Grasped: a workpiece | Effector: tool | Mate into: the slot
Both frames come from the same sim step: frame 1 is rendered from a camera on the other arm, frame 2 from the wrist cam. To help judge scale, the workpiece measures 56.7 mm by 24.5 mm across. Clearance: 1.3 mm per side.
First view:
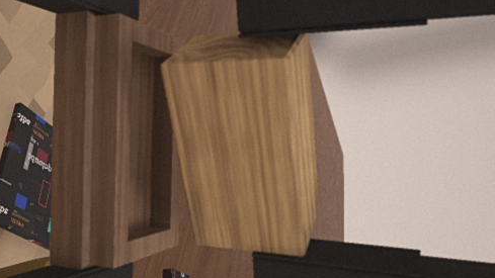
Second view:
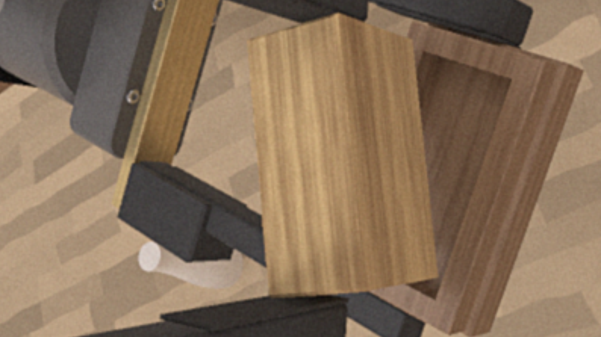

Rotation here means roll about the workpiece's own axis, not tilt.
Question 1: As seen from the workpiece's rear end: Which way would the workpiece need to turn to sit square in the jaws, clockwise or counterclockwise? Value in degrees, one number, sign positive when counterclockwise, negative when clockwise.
-11

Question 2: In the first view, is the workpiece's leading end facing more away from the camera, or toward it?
Away

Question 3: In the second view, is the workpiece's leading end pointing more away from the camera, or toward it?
Away

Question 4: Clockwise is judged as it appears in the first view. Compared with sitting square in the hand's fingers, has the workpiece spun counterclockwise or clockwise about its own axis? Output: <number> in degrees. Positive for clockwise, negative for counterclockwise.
-11
